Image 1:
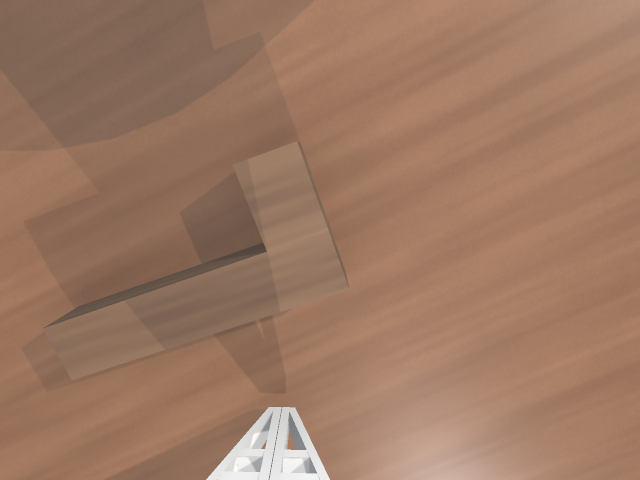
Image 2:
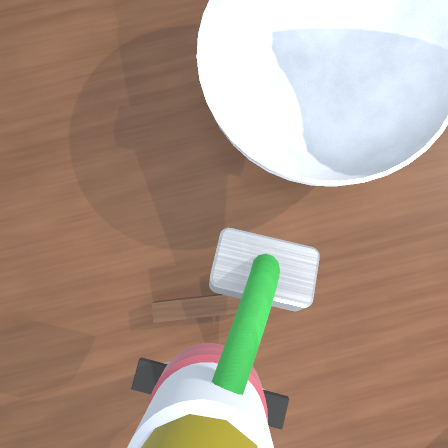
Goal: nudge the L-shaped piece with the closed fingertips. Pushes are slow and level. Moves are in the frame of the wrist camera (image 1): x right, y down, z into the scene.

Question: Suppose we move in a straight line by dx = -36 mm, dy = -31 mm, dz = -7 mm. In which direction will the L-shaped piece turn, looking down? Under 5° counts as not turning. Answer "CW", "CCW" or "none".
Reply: CW

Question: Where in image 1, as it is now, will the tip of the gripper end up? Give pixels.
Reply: (145, 310)

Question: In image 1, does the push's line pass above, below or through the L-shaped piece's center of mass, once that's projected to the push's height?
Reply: Below it

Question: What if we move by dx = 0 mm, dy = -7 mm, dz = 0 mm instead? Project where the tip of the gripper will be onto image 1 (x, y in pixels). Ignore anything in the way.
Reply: (281, 390)
